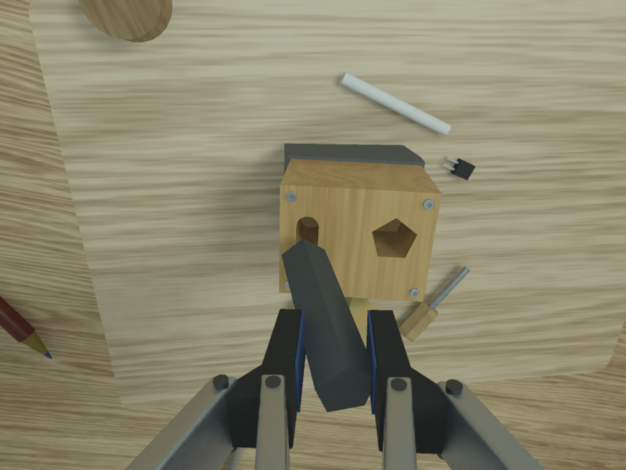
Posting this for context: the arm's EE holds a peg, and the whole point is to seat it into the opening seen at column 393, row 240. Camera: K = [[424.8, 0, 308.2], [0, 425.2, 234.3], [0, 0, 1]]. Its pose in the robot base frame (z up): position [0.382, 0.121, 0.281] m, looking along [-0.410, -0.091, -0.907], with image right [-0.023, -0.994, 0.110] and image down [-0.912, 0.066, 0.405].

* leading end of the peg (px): (303, 258)
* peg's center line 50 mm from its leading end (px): (326, 328)
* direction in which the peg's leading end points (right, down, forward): [-0.19, -0.50, 0.84]
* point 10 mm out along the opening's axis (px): (396, 248)
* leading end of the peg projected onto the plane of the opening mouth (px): (304, 249)

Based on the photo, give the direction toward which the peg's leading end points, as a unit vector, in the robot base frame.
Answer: [0.12, 0.08, -0.99]

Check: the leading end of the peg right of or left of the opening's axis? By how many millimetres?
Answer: left, 44.6 mm

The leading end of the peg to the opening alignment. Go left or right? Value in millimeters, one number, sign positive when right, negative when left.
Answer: 44.6

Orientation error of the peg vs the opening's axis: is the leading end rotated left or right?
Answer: left

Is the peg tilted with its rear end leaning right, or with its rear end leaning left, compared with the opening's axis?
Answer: right

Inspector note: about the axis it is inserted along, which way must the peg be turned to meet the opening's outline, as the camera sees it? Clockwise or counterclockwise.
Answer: clockwise

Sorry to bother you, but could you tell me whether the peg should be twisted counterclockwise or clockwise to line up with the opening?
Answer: Clockwise

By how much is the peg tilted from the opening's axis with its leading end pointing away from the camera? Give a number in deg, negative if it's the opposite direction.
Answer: -8

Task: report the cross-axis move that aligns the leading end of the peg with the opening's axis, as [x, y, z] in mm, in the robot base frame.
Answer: [5.3, -43.7, 7.5]

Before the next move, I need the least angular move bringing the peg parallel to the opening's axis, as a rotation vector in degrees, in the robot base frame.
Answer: [-14, 7, -1]

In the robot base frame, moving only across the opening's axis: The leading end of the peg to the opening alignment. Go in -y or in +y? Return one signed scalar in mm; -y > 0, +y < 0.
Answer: 43.7

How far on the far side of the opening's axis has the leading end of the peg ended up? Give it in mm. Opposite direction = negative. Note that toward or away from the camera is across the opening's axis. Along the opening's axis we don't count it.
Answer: 2.1

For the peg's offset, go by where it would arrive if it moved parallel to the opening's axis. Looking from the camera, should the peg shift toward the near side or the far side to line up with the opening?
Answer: Near side
